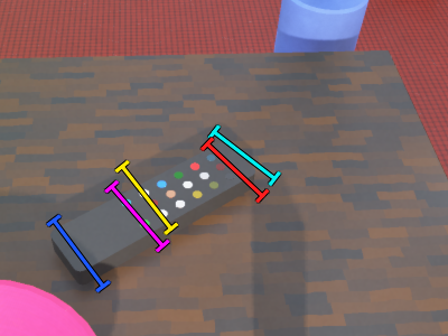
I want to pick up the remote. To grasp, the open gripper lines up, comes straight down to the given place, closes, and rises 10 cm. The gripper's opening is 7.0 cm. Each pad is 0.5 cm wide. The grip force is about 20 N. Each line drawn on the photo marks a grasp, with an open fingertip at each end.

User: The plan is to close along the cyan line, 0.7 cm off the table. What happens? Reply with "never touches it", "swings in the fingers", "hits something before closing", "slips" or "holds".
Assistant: never touches it
